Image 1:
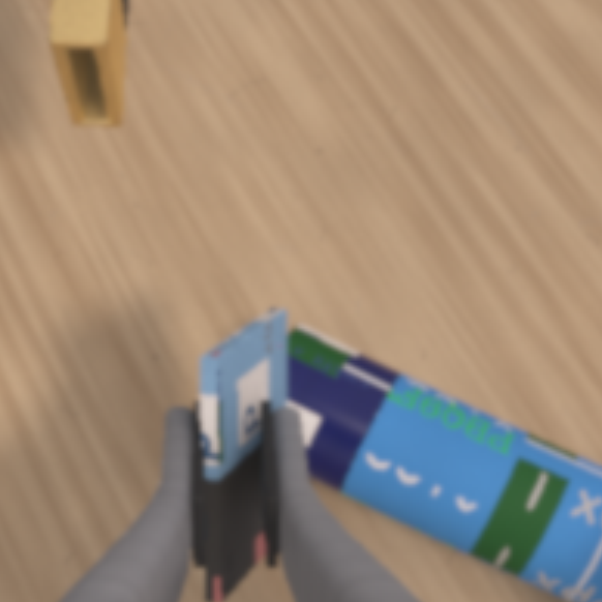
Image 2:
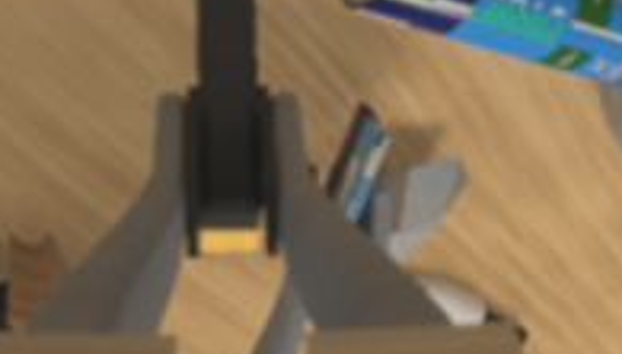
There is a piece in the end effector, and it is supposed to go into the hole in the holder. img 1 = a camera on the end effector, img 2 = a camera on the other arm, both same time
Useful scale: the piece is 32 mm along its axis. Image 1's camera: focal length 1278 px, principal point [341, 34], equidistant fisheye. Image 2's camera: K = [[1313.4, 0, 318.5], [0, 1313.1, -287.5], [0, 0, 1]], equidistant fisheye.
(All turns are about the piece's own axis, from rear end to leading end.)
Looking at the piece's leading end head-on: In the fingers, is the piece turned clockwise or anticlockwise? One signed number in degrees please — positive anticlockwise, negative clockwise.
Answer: -22
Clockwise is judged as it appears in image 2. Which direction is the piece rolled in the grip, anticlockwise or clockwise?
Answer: clockwise
